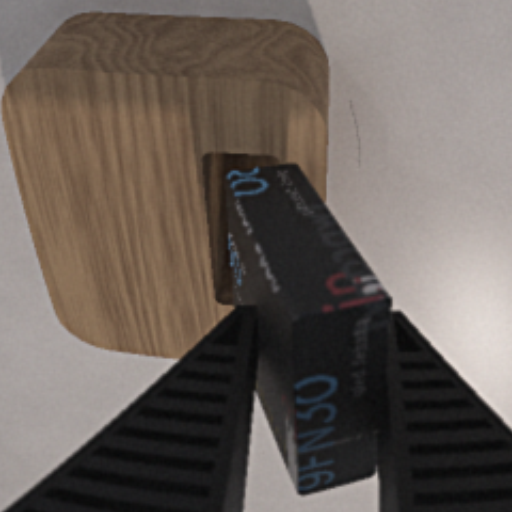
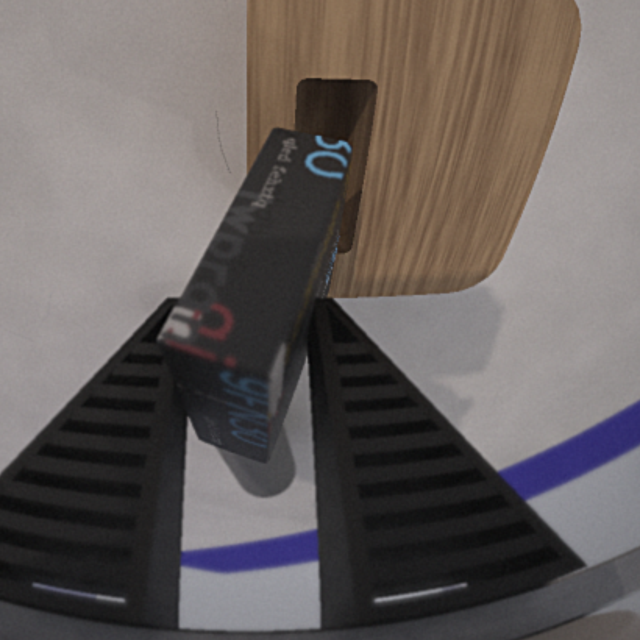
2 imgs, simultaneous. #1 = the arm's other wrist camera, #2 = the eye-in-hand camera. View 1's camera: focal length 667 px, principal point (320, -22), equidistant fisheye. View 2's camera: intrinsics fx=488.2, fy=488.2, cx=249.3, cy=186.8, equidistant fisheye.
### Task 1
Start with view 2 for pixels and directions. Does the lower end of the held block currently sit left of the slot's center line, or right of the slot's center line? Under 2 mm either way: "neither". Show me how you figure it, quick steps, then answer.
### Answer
Leading end at (305, 221), slot at (328, 177)
Gap along the axis ≈ 9.2 mm
Pushed straight in, it lands at (300, 189)
Its miss has a component of 29.3 px left
Scale that way ≈ 5.26 px/mm
Offset = 29.3 / 5.26 = 5.6 mm
=> Left

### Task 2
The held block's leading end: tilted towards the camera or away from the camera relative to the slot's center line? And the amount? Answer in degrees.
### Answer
Towards, 3 degrees

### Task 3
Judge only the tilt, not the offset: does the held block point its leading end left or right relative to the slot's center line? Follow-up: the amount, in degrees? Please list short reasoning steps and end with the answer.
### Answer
Leading end at (305, 221)
30 mm back along its center line: (244, 370)
If it were straight, that would be at (323, 367)
The difference has a component of 80.5 px left
At about 7.24 px/mm, that's 80.5 / 7.24 = 11.1 mm
Its tail end leans asin(11.1 / 30) = 22° that way, so its leading end points right
=> Right, 22 degrees
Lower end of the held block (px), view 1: (265, 261)
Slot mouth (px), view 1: (244, 238)
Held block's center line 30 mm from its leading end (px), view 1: (321, 373)
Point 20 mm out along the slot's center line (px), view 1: (230, 314)
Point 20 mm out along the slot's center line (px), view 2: (344, 251)
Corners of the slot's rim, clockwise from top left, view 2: (297, 77), (379, 80), (350, 253), (286, 254)
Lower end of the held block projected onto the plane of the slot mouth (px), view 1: (270, 228)

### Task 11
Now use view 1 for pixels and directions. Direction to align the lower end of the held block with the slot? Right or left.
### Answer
Left

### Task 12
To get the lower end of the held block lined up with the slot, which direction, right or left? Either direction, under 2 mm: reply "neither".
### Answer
Left
